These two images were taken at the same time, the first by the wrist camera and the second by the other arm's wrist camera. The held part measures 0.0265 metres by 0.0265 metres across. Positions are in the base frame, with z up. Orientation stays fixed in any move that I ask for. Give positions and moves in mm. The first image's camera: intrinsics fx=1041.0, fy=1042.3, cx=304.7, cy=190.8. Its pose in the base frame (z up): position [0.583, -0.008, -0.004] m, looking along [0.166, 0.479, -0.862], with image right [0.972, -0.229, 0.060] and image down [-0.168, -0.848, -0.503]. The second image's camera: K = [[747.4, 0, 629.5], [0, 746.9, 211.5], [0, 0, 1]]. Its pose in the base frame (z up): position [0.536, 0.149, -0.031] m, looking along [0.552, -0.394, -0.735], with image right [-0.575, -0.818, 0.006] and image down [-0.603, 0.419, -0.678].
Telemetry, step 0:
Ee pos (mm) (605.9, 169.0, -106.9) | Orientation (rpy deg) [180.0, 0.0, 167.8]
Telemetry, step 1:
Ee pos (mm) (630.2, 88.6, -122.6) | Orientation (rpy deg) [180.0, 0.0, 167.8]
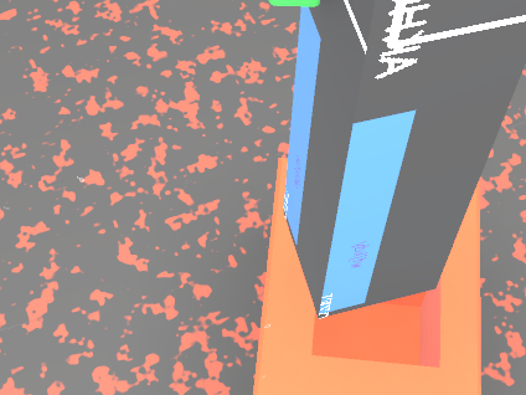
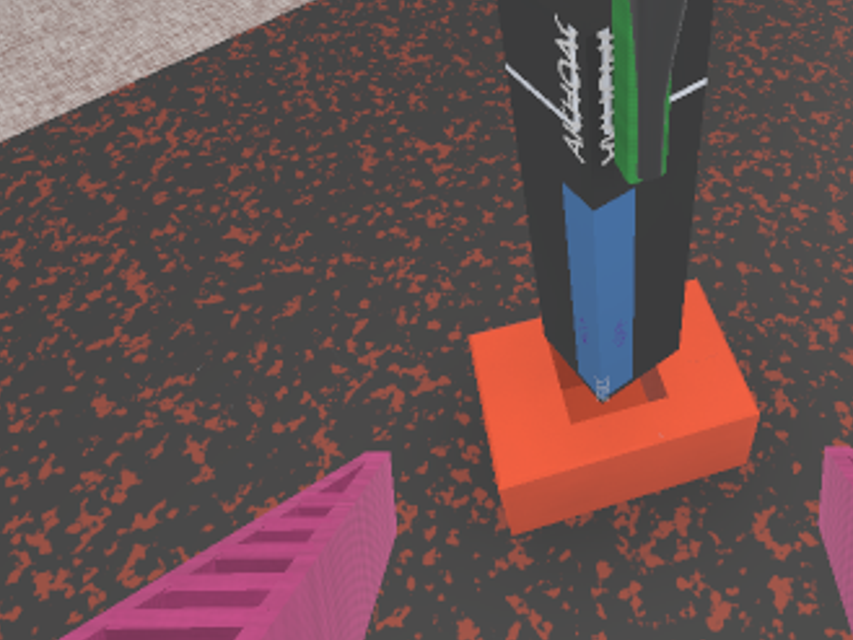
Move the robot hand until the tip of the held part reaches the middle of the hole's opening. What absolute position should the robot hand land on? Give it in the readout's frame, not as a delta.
(637.4, 86.0, -148.1)
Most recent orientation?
[180.0, 0.0, 167.8]
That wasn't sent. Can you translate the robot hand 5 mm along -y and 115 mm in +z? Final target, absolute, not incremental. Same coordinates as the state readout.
(630.2, 83.6, -7.6)
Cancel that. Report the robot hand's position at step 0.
(605.9, 169.0, -106.9)
